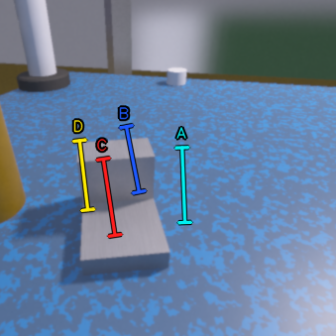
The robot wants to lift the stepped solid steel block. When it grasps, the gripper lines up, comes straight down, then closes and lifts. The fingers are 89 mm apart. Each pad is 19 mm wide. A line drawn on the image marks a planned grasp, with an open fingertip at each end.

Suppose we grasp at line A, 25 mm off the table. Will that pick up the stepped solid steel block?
No.
